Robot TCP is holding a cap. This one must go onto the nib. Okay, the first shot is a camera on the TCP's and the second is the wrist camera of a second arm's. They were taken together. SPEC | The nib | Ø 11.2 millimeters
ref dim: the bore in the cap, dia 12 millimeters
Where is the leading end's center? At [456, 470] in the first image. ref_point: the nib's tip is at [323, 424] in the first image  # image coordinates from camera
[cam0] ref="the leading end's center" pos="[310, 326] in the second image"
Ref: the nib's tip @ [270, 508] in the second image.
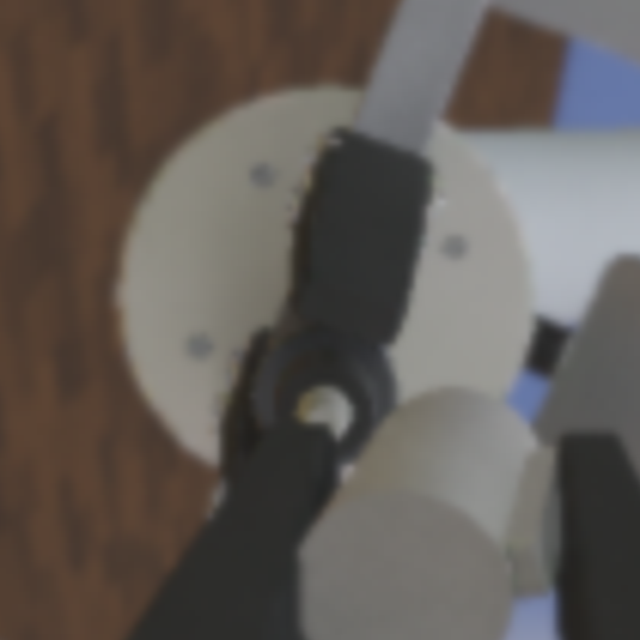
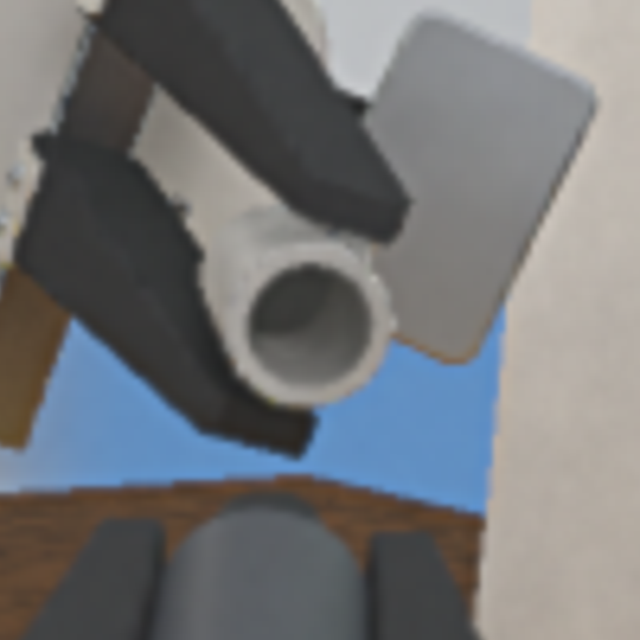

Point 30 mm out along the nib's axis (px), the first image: [317, 491]
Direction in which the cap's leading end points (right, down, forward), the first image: [0.10, -0.25, 0.96]
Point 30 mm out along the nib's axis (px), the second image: [280, 384]
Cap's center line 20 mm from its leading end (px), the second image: [283, 291]
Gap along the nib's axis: 15 mm
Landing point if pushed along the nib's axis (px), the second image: [308, 383]
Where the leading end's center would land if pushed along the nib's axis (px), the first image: [445, 440]
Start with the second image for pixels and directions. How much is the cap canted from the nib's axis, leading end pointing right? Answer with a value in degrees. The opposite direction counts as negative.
8
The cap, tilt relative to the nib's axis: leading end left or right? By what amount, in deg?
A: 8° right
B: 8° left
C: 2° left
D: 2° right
A
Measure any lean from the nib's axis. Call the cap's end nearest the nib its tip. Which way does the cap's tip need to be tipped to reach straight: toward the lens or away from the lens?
Away from the lens, by 9°.
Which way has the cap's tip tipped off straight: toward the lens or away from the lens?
Toward the lens, by 9°.
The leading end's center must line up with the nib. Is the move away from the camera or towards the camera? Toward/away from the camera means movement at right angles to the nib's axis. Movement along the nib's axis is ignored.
Away
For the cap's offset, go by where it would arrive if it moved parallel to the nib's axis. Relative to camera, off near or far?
Near
